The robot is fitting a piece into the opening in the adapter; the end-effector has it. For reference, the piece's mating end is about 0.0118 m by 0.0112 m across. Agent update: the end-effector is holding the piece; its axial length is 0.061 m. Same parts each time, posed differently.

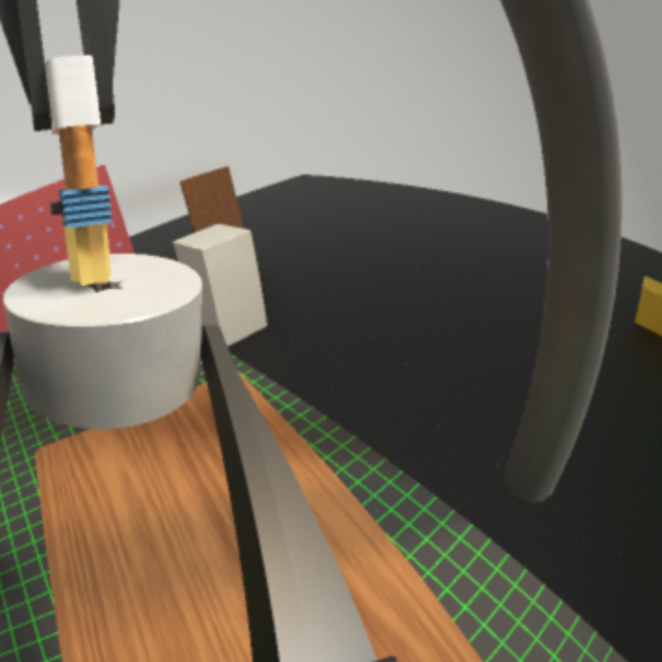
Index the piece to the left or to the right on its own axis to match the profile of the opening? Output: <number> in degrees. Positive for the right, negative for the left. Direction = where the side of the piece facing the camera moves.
2
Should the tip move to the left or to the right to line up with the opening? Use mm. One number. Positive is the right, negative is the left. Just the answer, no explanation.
4
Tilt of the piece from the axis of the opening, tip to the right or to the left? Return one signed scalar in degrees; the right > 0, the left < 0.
1
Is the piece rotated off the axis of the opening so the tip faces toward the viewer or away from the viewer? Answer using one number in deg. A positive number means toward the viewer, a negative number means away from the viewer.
5

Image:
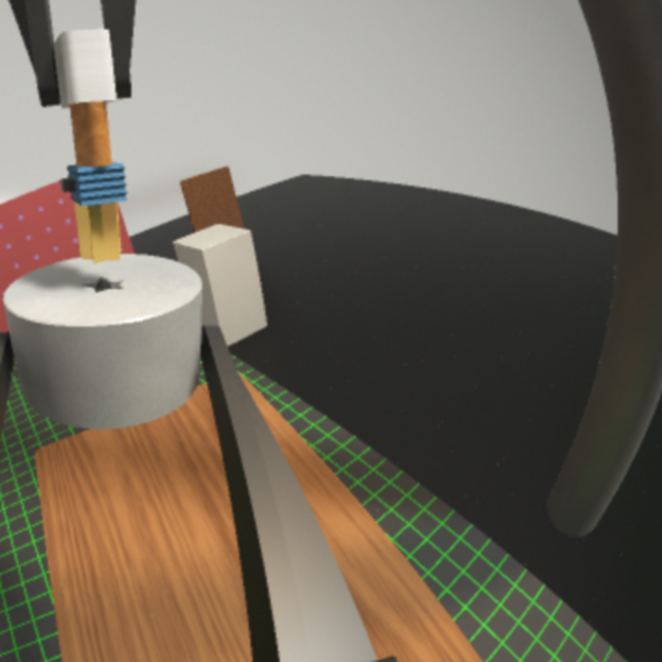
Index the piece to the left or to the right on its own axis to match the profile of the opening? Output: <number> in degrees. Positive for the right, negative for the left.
-2
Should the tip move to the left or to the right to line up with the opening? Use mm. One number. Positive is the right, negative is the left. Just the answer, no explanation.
0
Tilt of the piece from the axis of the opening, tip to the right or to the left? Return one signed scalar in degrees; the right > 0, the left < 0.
0
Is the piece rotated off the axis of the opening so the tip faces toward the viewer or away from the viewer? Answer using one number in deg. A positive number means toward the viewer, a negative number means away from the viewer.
0

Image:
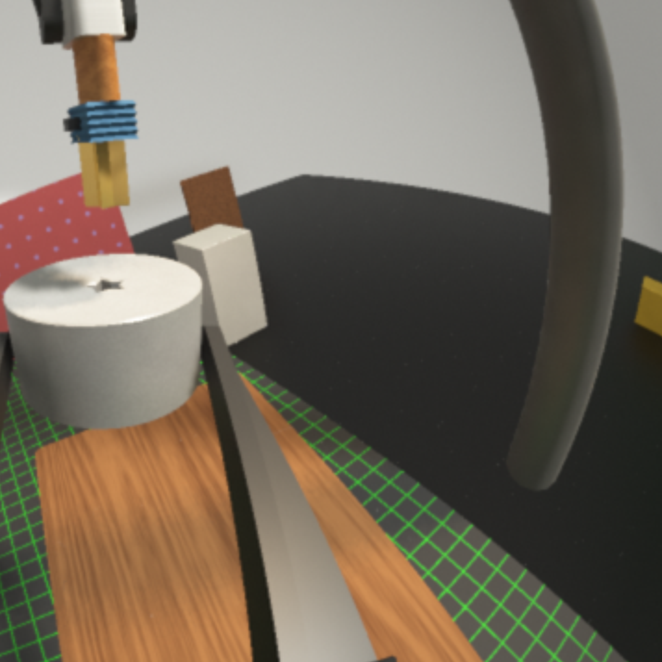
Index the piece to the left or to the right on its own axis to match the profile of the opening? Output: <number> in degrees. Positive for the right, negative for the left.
-7
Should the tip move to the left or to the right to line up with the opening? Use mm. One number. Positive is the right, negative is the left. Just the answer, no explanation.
-3
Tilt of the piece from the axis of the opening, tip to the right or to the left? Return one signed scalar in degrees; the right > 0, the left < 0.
0
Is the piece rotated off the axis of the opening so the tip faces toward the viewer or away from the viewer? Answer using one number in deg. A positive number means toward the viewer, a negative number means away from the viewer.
0

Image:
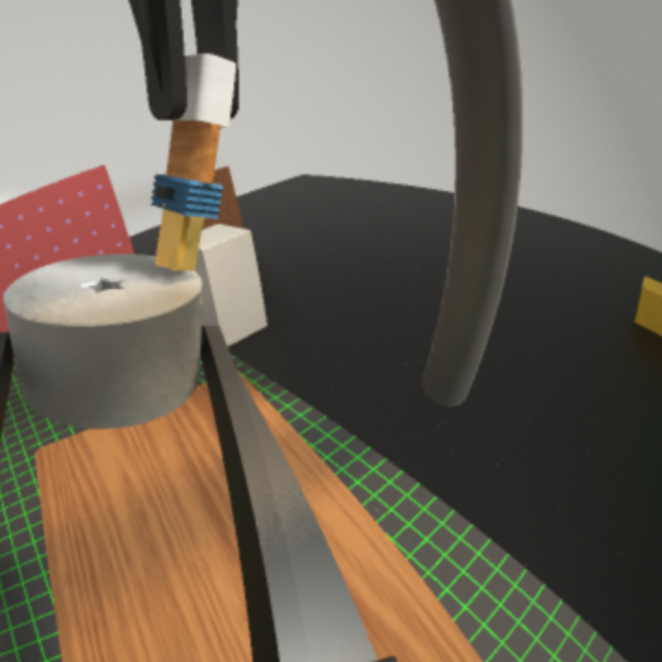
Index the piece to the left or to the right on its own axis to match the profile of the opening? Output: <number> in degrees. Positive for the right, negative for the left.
-16
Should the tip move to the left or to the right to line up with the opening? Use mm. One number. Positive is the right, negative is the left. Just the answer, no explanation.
-20
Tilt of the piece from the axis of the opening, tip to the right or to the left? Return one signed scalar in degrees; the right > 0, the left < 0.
-11
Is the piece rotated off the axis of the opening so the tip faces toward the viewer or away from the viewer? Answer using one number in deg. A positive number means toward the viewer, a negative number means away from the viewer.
4

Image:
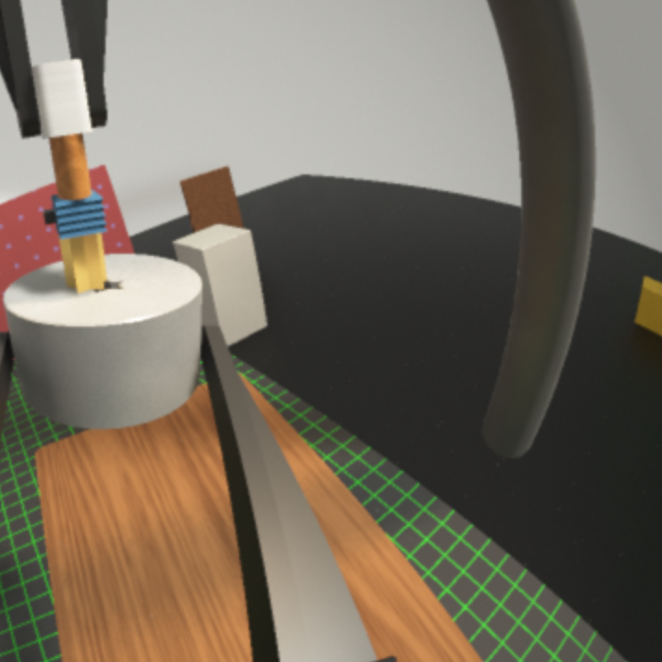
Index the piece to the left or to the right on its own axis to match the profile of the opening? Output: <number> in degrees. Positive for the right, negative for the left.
1
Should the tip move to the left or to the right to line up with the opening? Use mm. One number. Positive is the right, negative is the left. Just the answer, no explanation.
5
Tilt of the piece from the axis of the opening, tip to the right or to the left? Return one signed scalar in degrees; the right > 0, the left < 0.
2
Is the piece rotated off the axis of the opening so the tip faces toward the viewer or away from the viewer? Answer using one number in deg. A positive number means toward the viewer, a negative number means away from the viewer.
0

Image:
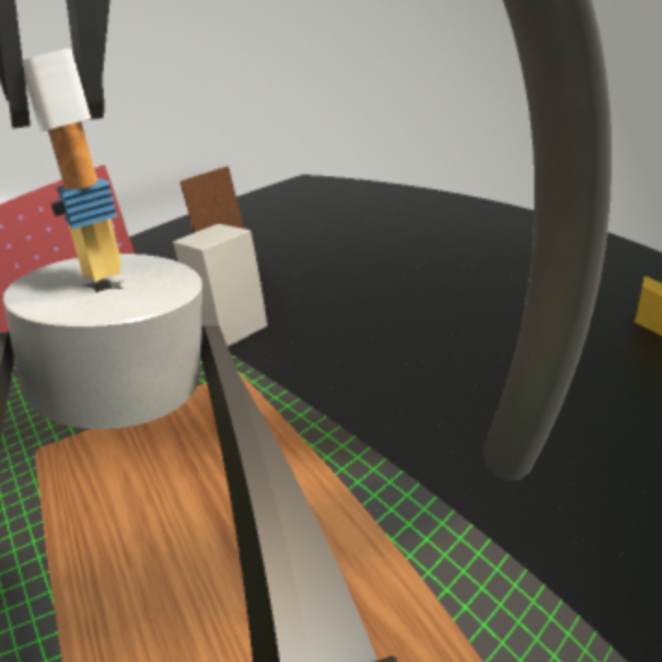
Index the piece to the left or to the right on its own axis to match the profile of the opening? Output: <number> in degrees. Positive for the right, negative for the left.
0
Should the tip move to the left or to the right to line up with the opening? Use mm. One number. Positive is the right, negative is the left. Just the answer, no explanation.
0
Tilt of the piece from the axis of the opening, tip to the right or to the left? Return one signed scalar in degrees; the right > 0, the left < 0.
9
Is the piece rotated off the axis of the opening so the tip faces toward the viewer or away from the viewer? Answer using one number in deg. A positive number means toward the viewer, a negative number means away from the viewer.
-1

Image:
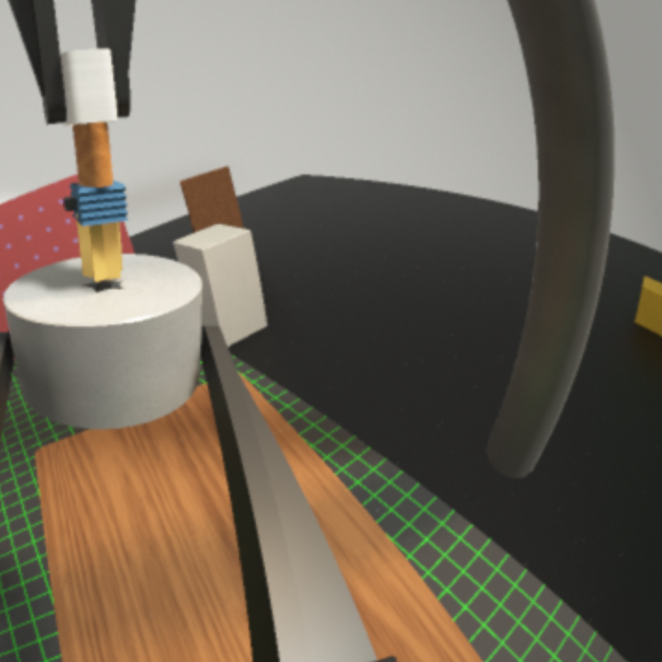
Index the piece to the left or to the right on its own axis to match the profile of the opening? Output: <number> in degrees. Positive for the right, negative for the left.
0
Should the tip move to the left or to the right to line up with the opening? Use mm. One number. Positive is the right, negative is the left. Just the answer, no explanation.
0
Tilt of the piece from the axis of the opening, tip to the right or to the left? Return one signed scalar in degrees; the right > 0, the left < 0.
0
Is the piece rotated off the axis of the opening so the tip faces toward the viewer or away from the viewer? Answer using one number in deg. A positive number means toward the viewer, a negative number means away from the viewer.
0
